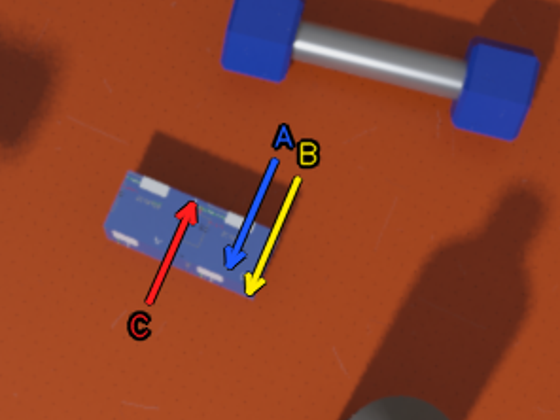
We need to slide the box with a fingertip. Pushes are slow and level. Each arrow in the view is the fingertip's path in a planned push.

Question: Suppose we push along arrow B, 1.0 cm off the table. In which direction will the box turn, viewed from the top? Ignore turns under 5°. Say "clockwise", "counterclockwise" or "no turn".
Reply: clockwise
